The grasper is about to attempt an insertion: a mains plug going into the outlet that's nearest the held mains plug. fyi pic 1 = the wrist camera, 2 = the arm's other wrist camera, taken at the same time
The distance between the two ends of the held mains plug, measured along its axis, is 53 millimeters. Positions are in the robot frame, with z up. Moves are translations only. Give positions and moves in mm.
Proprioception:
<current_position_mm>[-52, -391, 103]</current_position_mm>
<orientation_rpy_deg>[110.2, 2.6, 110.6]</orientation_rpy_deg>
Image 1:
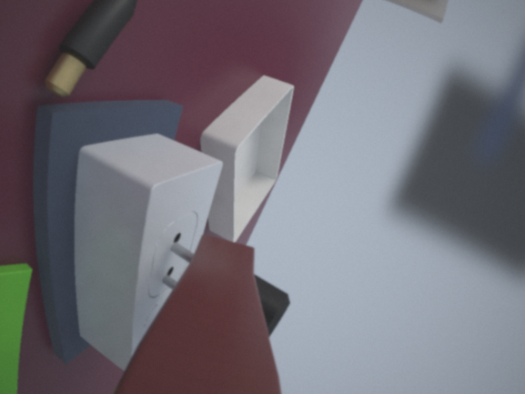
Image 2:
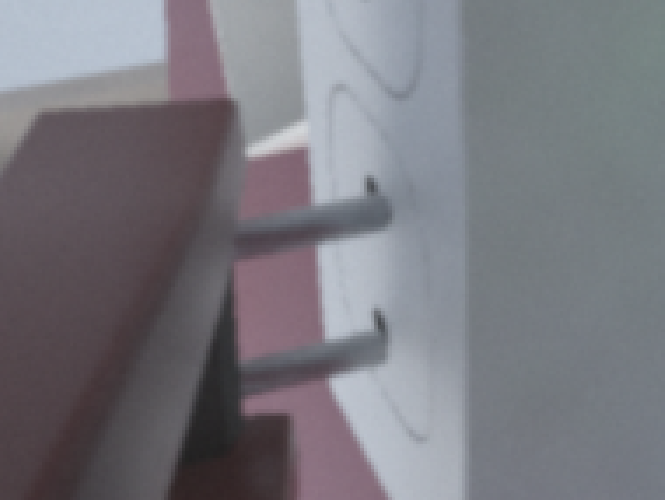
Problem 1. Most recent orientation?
[110.2, 2.6, 110.6]
